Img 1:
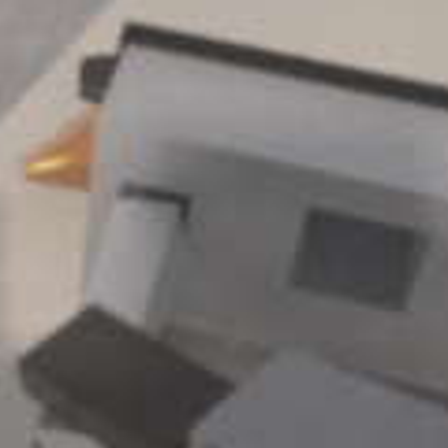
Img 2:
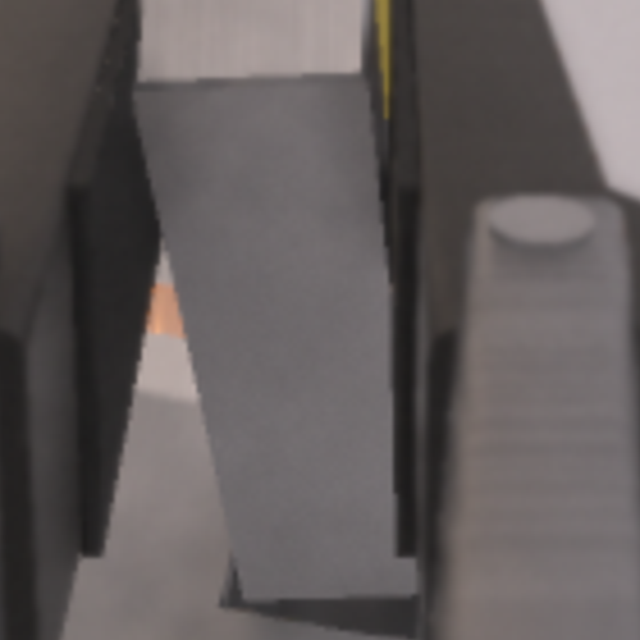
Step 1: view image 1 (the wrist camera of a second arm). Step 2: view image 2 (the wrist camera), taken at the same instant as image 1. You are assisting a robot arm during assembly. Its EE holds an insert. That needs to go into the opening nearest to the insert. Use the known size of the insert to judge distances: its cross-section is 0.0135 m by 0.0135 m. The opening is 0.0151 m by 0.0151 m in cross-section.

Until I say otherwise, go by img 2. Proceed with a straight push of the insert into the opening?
Not yet. Turn the insert 12° clockwise, as seen from its tail end. Then slide it straight in.
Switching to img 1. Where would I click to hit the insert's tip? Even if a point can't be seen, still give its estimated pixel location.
[151, 222]
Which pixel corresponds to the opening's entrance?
[152, 214]
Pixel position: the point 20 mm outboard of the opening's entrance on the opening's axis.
[131, 277]
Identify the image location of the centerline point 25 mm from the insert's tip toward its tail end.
[123, 305]
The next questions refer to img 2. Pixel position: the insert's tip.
[333, 517]
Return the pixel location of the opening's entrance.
[340, 529]
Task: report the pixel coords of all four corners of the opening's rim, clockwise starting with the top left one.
[269, 428], [450, 458], [416, 637], [224, 603]
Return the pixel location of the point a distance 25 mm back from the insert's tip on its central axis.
[306, 346]
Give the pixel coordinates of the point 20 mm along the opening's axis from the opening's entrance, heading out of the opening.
[326, 398]
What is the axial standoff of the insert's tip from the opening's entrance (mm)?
2
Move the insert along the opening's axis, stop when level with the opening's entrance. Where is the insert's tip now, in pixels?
[334, 531]
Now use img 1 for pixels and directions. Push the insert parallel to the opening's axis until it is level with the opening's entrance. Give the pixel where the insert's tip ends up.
[153, 215]
